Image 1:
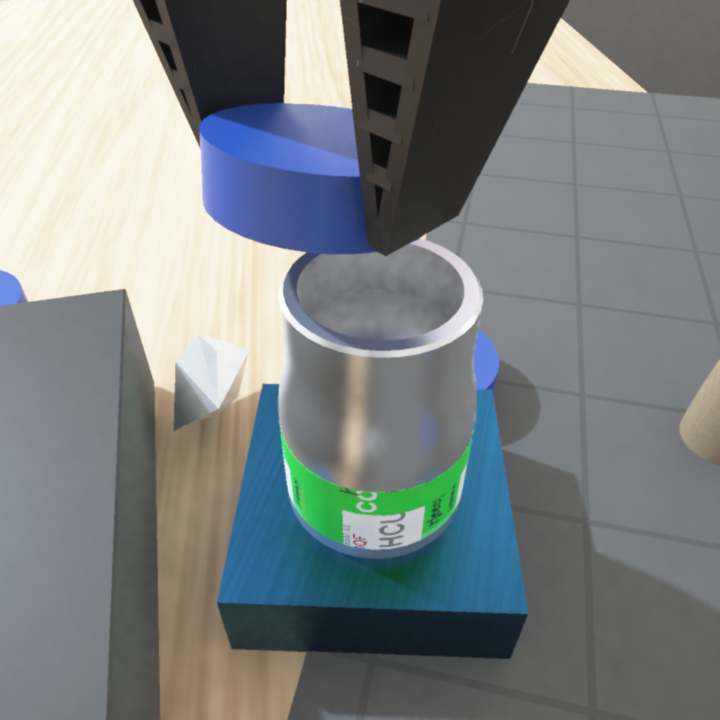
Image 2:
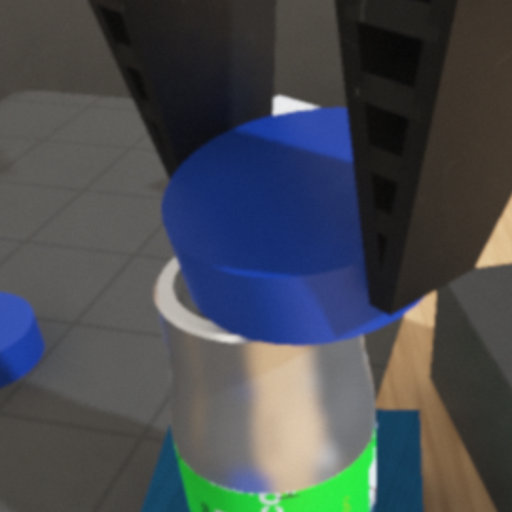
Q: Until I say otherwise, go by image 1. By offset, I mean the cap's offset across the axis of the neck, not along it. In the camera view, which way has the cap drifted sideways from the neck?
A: To the left
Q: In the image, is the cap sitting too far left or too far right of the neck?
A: Left
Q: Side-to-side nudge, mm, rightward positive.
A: 11 mm
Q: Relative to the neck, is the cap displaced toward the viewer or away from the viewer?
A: Away from the viewer
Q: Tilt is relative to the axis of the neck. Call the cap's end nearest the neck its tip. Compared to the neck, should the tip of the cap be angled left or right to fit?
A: Right.
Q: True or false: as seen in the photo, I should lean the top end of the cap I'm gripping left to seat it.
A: True
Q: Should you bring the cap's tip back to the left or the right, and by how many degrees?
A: The right, 6°
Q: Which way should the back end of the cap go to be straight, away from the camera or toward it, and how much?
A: Toward the camera, 8 degrees.
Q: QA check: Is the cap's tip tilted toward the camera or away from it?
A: The tip is tilted 8° toward the camera.
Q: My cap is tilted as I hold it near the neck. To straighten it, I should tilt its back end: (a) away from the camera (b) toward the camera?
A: b
